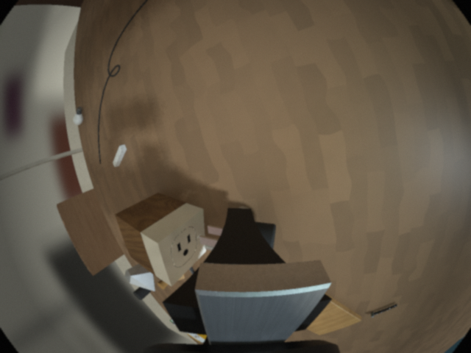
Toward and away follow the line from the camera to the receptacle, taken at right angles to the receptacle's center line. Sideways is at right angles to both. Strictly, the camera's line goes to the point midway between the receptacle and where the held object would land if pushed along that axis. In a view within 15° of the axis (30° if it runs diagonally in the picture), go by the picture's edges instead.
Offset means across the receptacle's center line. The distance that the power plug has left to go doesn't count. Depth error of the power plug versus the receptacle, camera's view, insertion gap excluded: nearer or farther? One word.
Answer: nearer

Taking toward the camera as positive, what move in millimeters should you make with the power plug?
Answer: -16 mm

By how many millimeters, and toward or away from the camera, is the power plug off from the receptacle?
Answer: 16 mm toward the camera.

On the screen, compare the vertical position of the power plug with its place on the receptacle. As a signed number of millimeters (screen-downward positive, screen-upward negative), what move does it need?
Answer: +12 mm

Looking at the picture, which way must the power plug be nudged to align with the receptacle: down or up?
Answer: Down

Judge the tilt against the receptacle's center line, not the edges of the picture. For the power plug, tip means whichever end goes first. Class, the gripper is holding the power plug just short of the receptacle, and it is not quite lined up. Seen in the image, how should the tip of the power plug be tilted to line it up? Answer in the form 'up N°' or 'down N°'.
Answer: up 9°

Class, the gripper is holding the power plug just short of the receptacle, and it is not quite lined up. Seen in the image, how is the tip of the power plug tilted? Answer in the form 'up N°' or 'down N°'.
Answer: down 9°
